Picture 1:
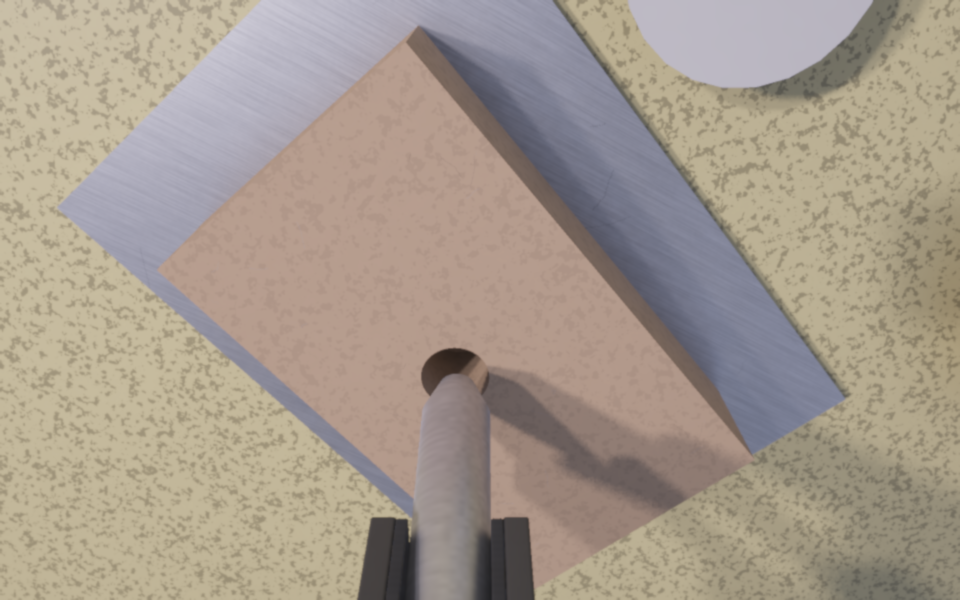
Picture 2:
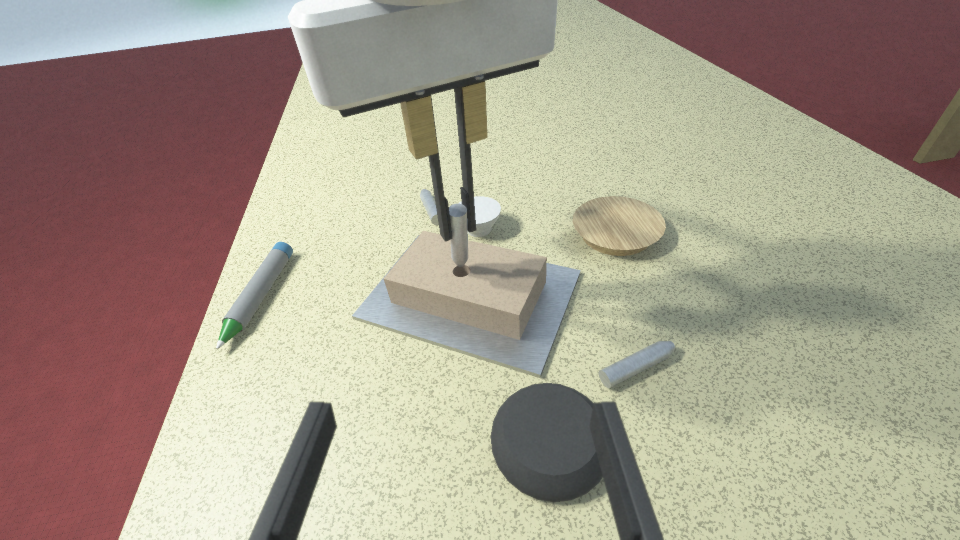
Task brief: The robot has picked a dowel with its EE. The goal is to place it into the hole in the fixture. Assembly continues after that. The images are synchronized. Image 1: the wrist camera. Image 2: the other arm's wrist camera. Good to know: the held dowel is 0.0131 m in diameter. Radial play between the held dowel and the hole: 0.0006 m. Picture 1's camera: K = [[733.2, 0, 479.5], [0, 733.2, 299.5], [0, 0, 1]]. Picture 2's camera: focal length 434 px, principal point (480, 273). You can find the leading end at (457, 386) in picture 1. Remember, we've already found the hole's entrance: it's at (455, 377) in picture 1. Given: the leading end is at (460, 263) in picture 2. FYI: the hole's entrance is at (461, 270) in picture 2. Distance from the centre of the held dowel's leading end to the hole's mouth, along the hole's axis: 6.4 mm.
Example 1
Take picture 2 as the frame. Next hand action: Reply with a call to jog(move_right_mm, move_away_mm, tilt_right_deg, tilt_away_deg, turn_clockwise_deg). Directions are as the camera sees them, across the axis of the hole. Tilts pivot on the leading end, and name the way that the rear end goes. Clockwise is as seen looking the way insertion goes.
jog(0.0, -1.9, -3, 10, 0)
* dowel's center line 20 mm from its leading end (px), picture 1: (454, 464)
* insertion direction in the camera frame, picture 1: [0.00, -0.44, 0.90]
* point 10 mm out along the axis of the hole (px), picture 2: (460, 261)
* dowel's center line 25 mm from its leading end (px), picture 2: (459, 242)
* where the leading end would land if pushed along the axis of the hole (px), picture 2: (461, 269)
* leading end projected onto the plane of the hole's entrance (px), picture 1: (458, 370)
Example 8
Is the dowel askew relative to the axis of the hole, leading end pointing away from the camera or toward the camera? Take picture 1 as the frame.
toward
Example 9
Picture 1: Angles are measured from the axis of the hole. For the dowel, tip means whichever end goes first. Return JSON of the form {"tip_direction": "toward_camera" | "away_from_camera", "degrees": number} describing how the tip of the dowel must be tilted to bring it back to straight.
{"tip_direction": "away_from_camera", "degrees": 10.6}
